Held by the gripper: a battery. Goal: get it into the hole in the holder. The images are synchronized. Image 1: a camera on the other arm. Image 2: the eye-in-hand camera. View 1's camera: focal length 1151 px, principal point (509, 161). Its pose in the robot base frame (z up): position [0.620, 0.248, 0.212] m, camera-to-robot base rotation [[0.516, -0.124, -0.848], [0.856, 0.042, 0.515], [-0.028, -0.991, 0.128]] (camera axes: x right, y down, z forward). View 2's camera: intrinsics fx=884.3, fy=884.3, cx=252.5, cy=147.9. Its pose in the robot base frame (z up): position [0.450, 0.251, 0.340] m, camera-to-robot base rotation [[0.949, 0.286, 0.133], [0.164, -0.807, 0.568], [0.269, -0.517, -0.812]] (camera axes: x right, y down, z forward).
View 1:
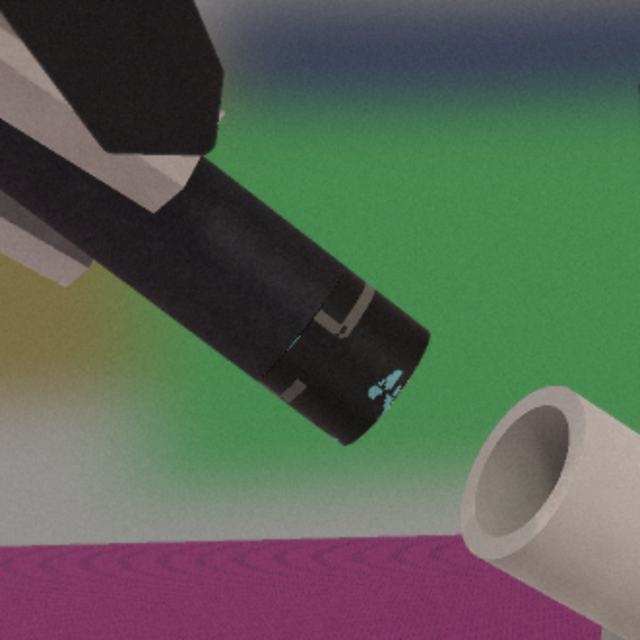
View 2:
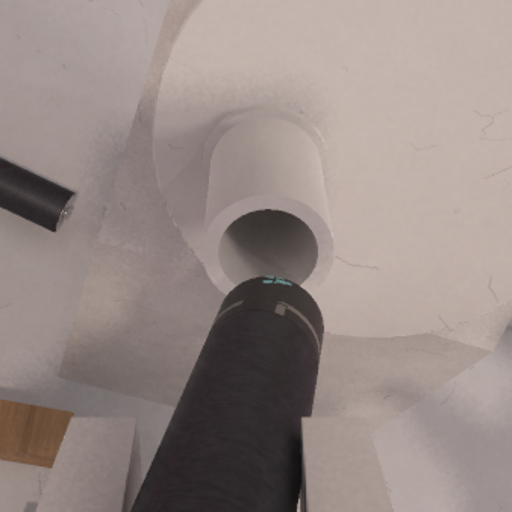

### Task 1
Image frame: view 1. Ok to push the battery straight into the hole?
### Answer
Not yet. Tilt the battery's back end 6 deg down in the image and 13 deg toward the camera, pivoting on its tip. Then push it straight in.
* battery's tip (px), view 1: (388, 388)
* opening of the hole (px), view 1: (520, 469)
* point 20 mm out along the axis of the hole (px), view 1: (408, 400)
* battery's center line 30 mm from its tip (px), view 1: (203, 247)
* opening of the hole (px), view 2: (268, 253)
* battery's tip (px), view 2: (270, 325)
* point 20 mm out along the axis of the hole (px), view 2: (270, 313)
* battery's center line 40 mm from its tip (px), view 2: (231, 459)
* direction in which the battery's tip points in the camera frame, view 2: [0.14, -0.23, 0.96]
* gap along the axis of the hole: 23 mm
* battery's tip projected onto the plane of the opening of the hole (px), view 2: (268, 253)
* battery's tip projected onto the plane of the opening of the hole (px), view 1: (521, 469)
